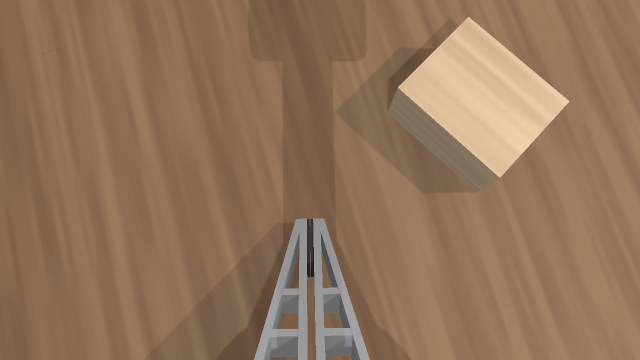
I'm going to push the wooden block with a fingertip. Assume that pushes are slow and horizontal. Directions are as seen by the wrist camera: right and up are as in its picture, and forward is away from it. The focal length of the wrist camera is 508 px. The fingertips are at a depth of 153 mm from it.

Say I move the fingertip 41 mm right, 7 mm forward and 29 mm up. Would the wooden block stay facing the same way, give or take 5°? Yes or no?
Yes
